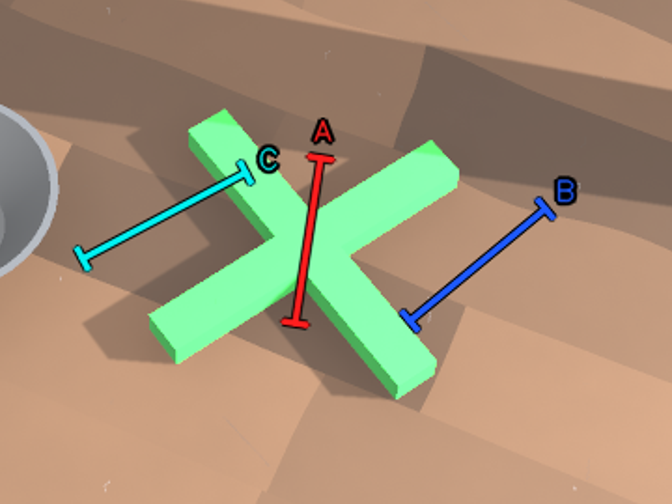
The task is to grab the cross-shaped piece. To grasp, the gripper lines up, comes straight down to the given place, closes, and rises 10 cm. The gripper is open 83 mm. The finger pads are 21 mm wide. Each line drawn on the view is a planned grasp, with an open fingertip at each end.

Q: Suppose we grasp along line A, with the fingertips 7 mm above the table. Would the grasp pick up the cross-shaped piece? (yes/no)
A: yes
